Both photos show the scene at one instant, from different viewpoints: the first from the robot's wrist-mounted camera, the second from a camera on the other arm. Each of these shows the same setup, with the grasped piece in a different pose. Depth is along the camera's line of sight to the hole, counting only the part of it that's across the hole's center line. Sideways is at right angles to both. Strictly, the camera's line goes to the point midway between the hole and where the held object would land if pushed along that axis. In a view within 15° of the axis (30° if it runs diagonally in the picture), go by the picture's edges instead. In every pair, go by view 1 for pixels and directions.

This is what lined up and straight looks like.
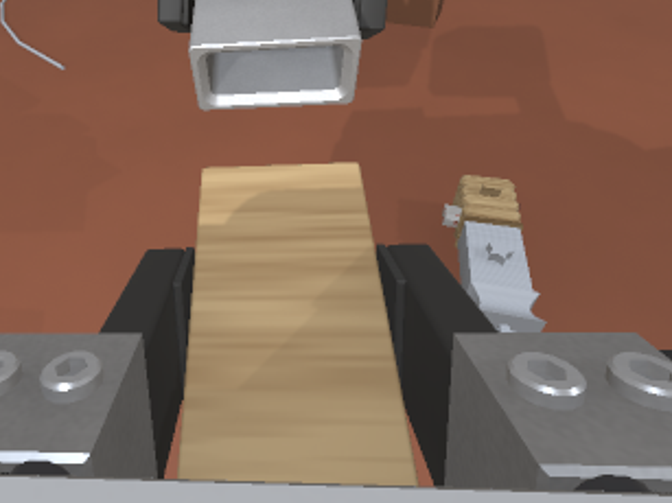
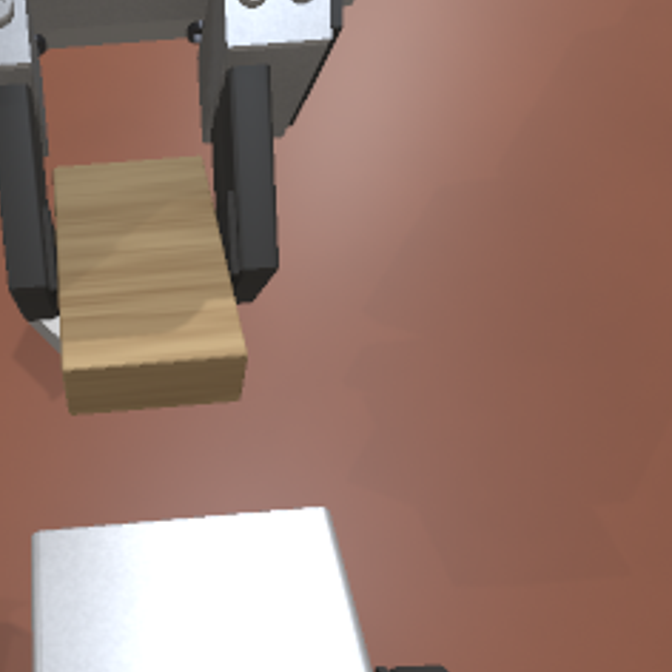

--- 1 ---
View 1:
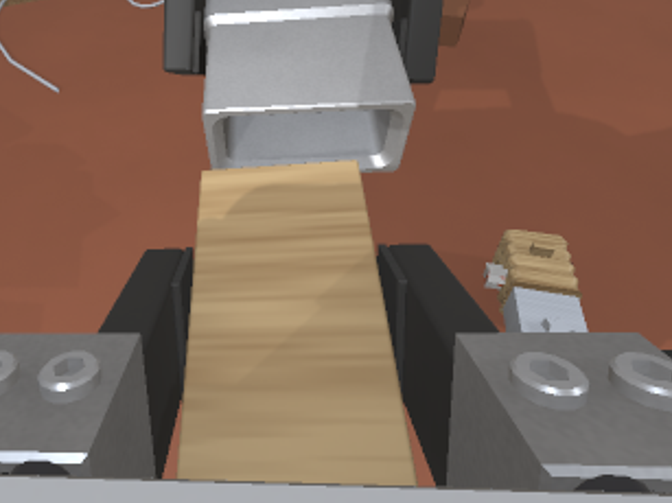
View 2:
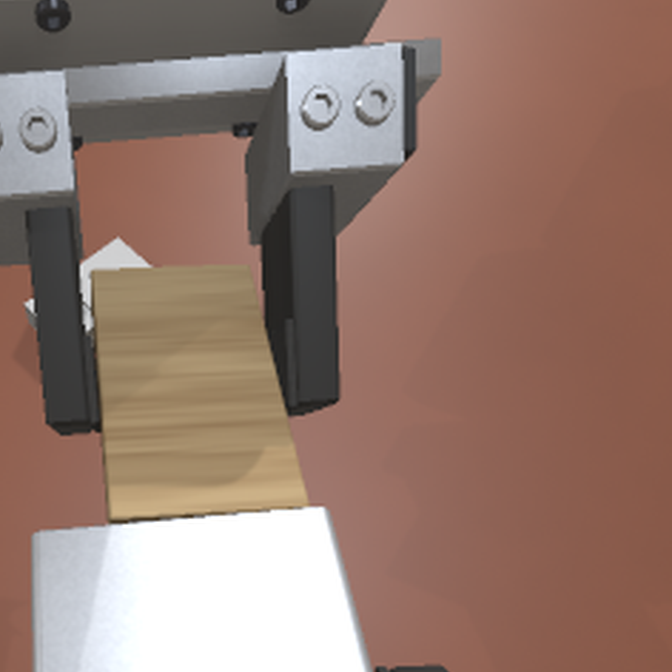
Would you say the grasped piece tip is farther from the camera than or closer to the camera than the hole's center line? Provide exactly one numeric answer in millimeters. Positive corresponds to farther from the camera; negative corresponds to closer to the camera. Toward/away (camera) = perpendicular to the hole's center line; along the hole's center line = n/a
4
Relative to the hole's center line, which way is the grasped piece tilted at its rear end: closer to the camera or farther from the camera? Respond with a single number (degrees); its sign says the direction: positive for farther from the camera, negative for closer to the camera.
0
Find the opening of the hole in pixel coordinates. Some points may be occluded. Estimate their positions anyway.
(305, 143)
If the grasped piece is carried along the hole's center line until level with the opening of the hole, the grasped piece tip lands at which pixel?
(278, 159)

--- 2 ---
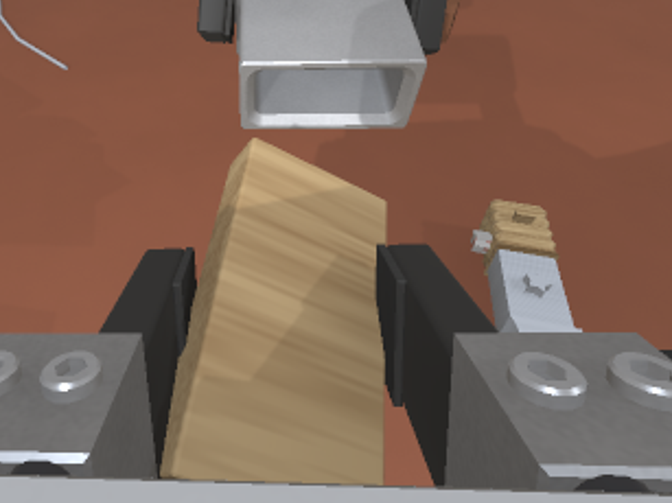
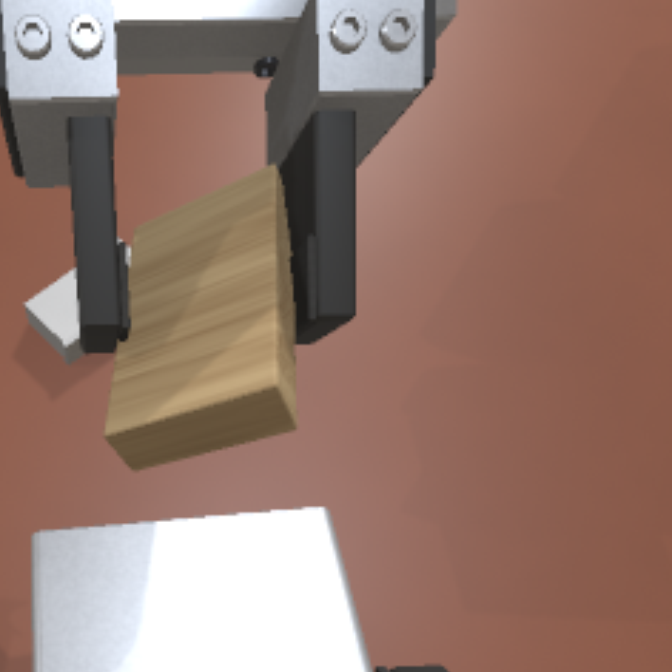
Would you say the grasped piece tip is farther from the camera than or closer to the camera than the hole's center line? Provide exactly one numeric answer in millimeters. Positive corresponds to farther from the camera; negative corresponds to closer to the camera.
1
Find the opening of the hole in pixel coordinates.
(327, 98)
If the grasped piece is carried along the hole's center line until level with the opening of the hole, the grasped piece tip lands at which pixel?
(300, 103)

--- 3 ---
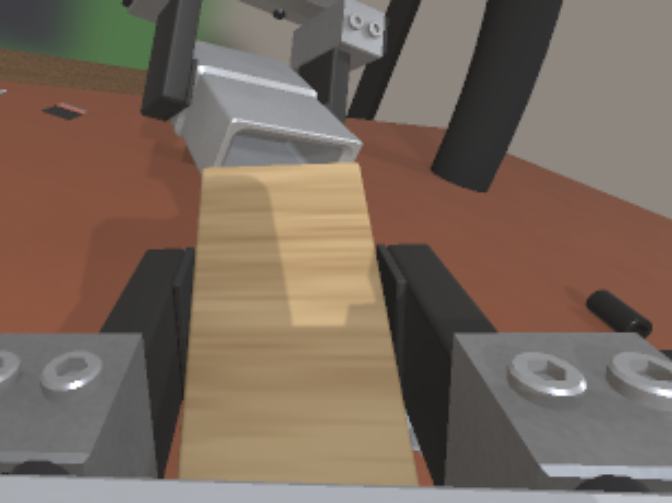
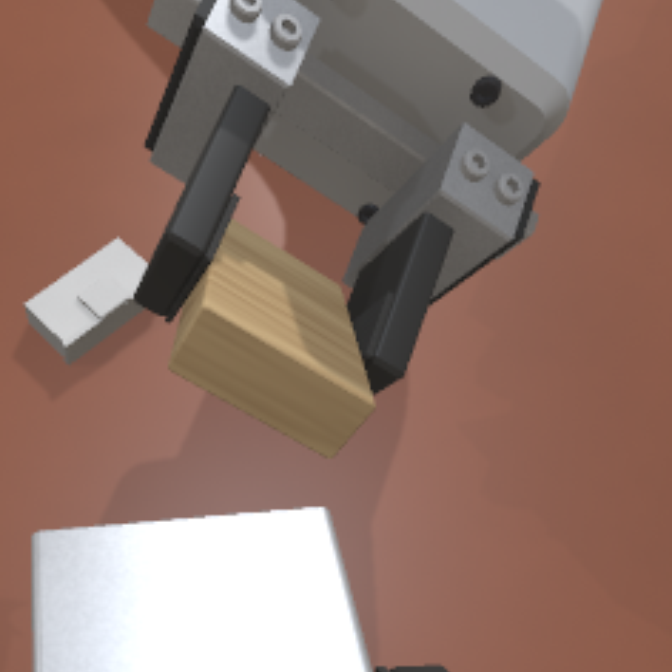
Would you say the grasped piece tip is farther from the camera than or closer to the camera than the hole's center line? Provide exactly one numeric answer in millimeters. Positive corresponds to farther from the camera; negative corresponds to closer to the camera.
-18
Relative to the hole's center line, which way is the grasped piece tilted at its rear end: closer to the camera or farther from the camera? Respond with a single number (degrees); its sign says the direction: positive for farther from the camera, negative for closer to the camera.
3
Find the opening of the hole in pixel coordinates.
(287, 165)
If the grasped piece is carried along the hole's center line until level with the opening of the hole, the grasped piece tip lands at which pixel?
(242, 128)

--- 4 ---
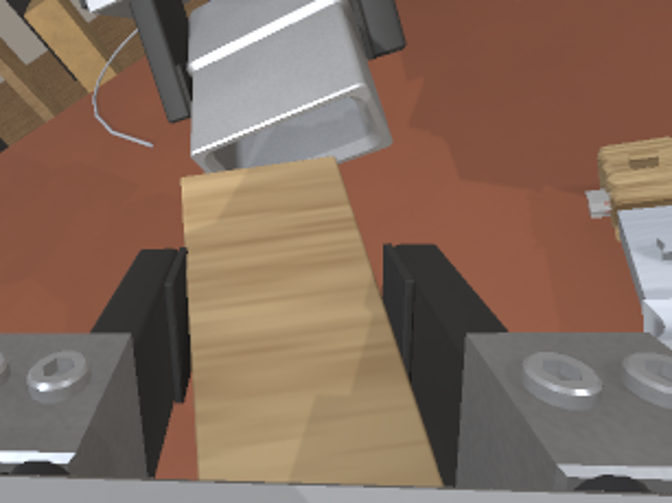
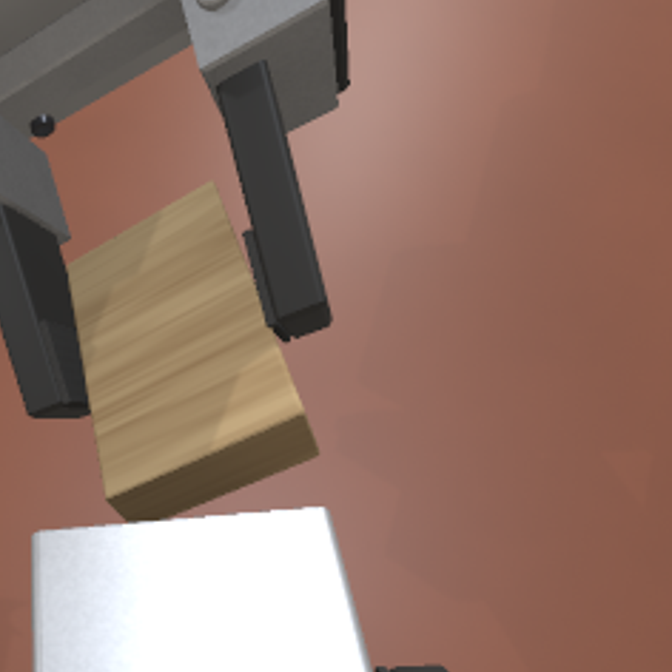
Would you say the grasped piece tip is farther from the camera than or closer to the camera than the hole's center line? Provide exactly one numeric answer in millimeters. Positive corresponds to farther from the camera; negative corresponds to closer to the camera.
-2
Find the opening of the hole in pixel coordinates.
(290, 150)
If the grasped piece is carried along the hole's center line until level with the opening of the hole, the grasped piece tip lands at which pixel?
(255, 147)

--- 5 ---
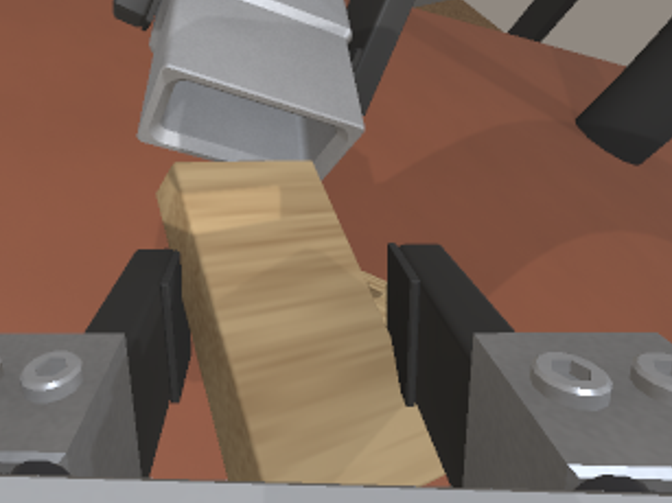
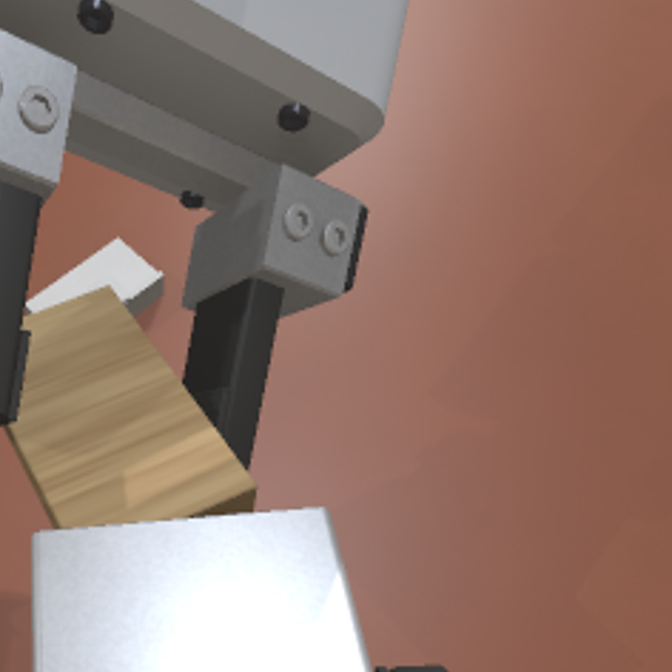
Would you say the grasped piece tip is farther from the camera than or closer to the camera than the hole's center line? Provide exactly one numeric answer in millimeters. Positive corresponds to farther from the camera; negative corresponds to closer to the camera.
6
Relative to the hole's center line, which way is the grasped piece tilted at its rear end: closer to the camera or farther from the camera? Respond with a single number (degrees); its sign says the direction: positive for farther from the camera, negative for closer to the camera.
11
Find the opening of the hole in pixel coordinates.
(248, 135)
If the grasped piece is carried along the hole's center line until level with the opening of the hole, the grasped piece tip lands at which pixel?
(236, 154)
